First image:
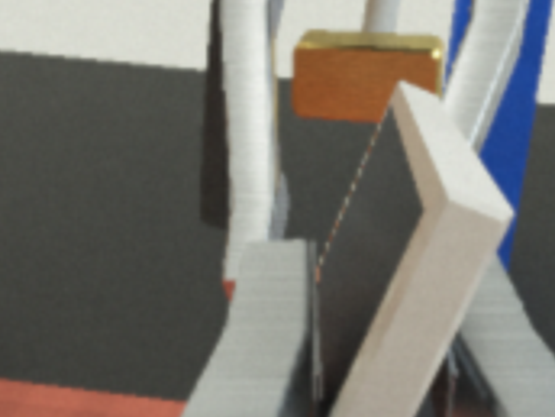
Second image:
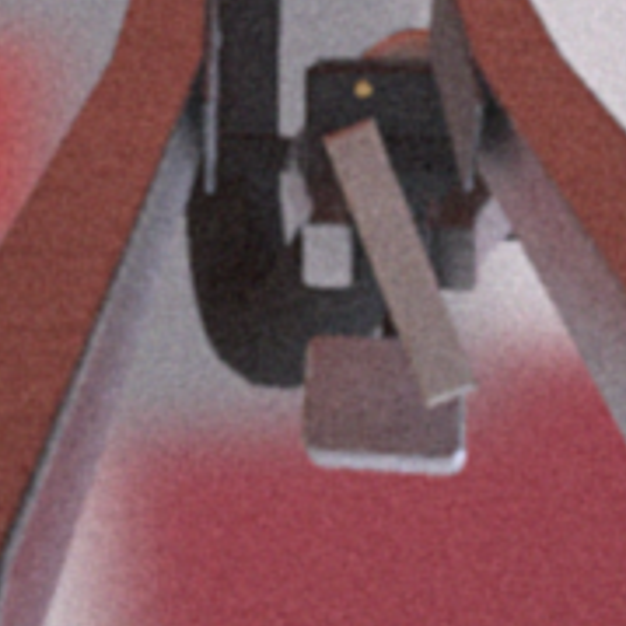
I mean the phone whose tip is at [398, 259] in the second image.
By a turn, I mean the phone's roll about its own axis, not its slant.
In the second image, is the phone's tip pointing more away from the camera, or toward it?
toward
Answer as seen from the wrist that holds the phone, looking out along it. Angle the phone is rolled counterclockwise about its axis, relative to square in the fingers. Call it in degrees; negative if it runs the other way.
-22
